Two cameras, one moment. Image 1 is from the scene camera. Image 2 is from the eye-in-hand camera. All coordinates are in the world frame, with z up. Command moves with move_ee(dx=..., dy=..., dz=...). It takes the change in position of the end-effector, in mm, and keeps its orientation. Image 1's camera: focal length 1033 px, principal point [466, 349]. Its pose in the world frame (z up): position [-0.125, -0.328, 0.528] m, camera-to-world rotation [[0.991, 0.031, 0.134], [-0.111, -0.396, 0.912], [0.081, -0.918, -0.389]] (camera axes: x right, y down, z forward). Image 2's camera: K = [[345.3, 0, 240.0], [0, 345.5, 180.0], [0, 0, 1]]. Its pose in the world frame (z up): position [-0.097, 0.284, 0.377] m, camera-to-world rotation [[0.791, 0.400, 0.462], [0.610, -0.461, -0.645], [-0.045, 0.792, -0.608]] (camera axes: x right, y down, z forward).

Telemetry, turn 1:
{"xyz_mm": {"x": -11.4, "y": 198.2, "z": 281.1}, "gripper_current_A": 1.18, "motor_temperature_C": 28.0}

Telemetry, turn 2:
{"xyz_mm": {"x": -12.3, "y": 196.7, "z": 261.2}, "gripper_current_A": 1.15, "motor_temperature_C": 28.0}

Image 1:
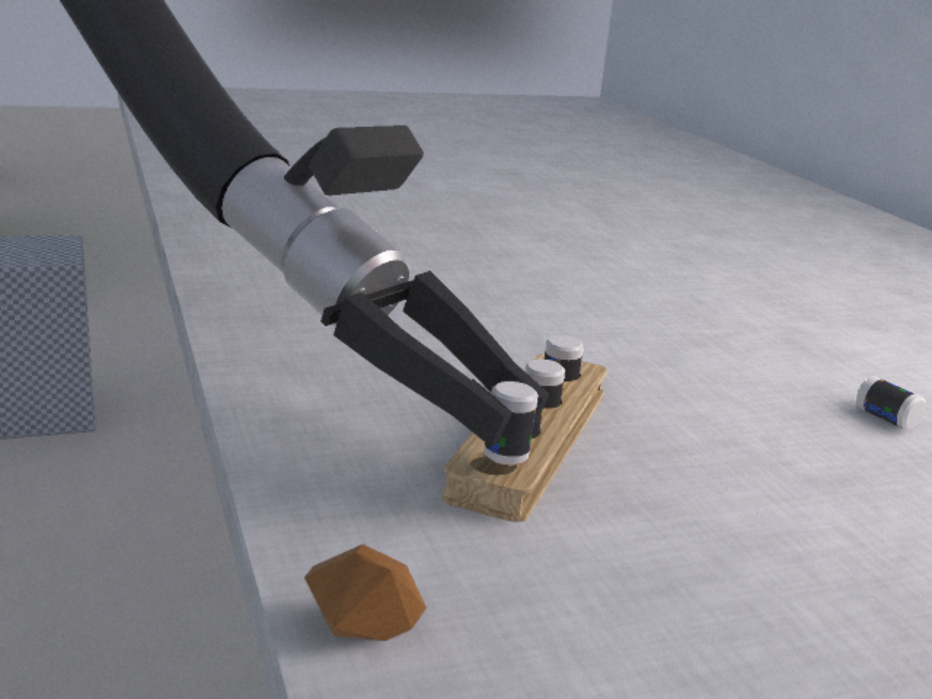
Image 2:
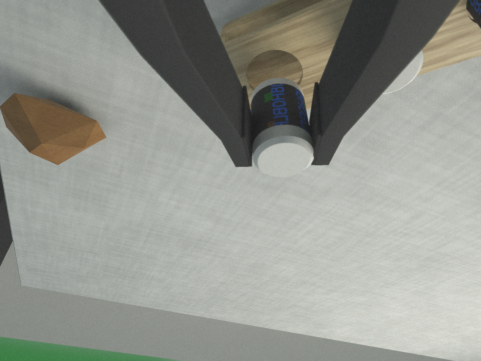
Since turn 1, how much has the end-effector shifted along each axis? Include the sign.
{"x": -0.9, "y": -1.5, "z": -19.9}
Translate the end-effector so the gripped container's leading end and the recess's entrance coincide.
move_ee(dx=-6.0, dy=5.0, dz=-7.7)
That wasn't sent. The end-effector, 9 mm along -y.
move_ee(dx=0.0, dy=-9.0, dz=0.0)
